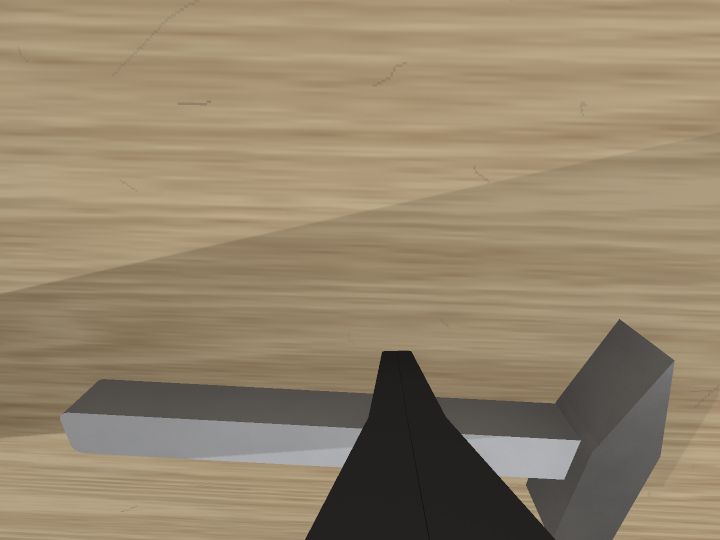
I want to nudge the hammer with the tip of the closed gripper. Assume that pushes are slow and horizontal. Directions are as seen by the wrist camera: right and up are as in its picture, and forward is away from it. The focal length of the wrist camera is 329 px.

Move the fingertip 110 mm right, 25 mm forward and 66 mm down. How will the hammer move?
It slides along with almost no turn.

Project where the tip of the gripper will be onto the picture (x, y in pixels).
(603, 471)

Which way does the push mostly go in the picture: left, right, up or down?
right

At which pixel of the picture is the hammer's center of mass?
(557, 450)

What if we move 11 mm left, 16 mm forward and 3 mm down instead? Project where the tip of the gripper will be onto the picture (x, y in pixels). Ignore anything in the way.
(369, 353)

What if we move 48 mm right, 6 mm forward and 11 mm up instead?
(499, 327)

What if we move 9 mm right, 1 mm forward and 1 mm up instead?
(417, 351)
